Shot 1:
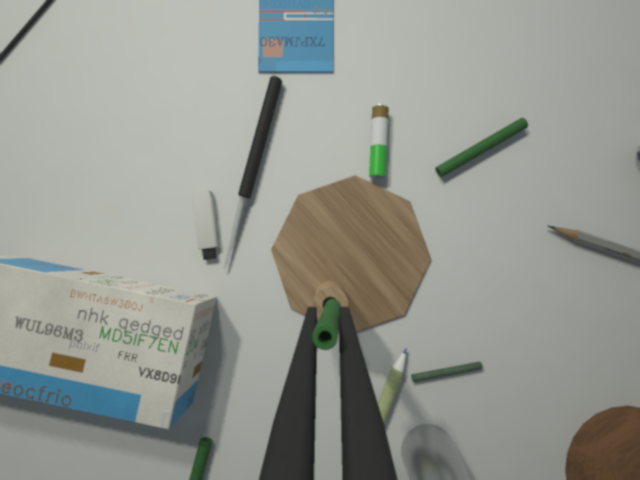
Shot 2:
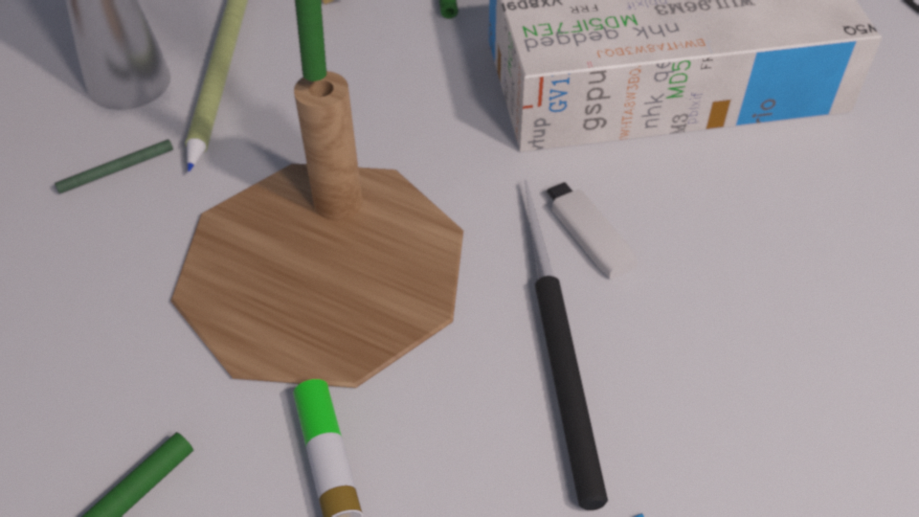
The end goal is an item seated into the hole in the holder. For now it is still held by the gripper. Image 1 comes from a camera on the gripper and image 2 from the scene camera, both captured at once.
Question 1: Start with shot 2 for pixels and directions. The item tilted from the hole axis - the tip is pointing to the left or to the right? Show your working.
Tip at (314, 73)
20 mm back along its center line: (309, 18)
If it were straight, that would be at (306, 19)
The difference has a component of 3.5 px to the right
At about 3.49 px/mm, that's 3.5 / 3.49 = 1.0 mm
Its rear end leans asin(1.0 / 20) = 3° that way, so its tip points to the left
Answer: Left

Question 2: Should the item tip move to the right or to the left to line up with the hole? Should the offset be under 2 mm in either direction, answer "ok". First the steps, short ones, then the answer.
Tip at (314, 73), hole at (321, 88)
Gap along the axis ≈ 6.3 mm
Pushed straight in, it lands at (317, 89)
Its miss has a component of 4.1 px to the left
Scale that way ≈ 3.26 px/mm
Offset = 4.1 / 3.26 = 1.3 mm
Answer: ok

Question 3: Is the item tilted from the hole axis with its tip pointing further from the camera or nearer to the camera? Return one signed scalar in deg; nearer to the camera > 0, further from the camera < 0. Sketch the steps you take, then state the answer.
If it were straight, the item would be seen about 51° from end-on
It's seen about 52° from end-on
Its rear end leans 52 - 51 = 1° further from the camera, so its tip points nearer to the camera
Answer: 1
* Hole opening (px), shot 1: (330, 304)
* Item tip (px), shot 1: (333, 307)
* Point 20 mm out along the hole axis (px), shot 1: (330, 311)
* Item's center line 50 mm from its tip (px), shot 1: (327, 328)
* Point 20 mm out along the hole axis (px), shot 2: (313, 36)
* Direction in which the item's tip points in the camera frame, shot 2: [-0.04, 0.65, 0.76]
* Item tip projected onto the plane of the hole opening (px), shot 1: (333, 305)

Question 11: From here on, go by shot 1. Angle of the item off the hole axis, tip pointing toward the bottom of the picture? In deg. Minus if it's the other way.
0
